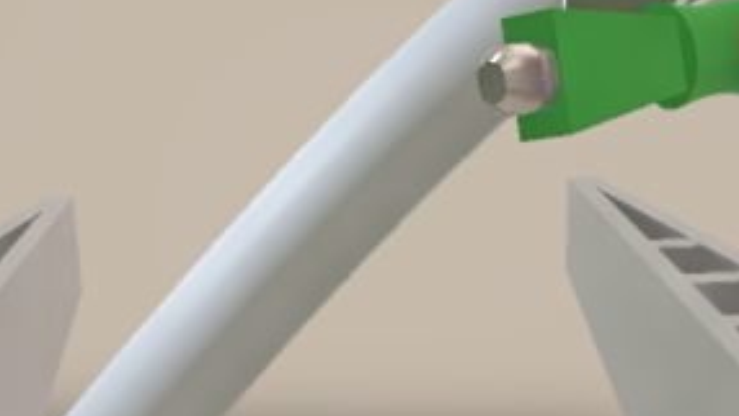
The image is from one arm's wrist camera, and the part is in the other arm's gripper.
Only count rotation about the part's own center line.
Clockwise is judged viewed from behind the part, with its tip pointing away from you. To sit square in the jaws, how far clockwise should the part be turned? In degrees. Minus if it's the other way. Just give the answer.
-20
